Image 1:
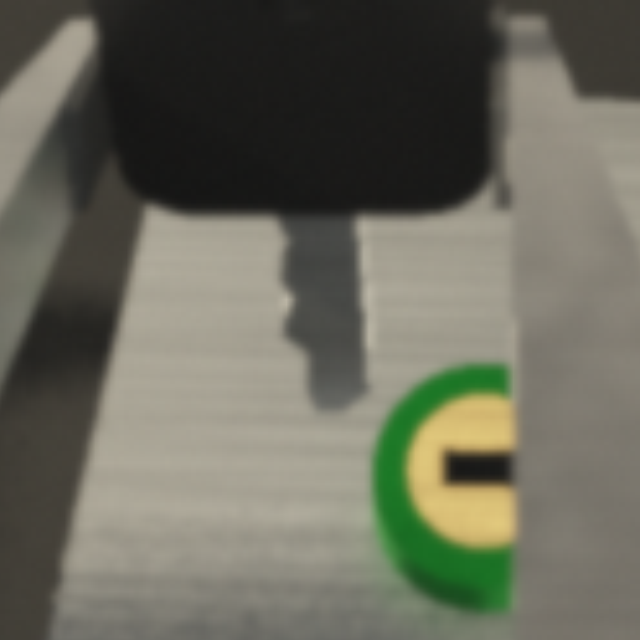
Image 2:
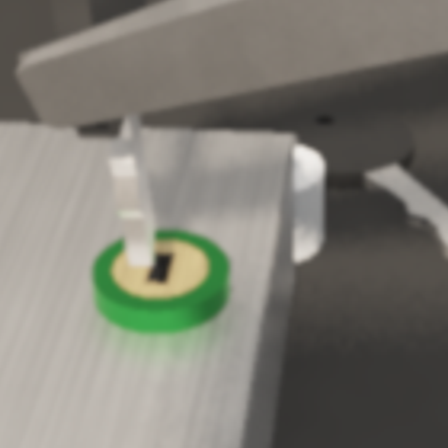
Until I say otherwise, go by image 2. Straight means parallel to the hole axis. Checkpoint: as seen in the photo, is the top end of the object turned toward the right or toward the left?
left
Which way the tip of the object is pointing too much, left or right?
It points too much to the right.
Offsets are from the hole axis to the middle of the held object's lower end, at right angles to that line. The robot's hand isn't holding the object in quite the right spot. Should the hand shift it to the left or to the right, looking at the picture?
It should shift it to the right.
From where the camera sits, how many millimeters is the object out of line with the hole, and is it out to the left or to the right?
2.3 mm, to the left
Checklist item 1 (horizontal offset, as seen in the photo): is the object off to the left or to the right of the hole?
Left
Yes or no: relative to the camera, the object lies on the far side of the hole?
No
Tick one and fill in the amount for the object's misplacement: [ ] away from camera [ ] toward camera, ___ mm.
Toward camera, 12.6 mm
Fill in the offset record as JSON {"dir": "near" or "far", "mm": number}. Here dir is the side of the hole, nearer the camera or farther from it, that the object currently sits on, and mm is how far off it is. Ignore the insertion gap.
{"dir": "near", "mm": 12.6}
